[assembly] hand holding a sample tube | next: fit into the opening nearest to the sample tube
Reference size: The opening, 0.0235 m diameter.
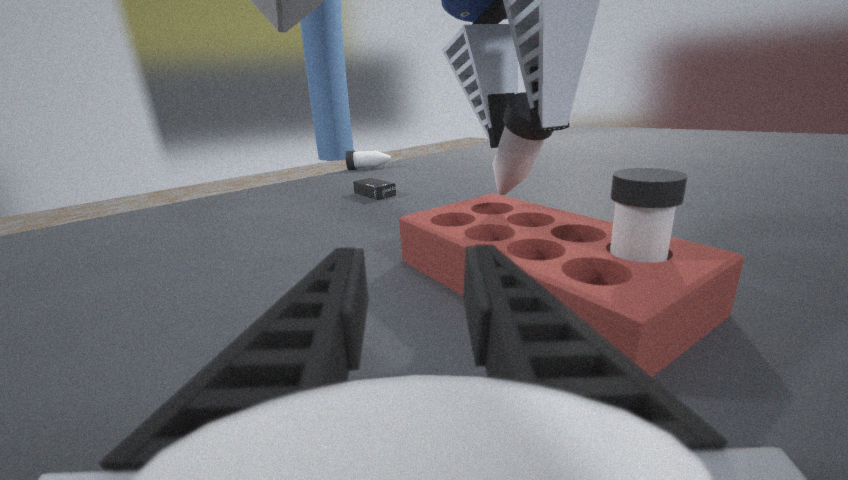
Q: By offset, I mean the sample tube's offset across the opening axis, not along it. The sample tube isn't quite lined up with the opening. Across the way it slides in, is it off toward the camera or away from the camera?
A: away
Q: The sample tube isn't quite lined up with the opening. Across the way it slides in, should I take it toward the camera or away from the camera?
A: toward
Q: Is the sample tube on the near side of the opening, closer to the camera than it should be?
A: No
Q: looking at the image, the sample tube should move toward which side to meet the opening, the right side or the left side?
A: the left side
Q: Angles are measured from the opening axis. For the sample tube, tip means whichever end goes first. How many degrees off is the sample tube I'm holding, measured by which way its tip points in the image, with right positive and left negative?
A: -15°
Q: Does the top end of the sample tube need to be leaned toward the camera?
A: No
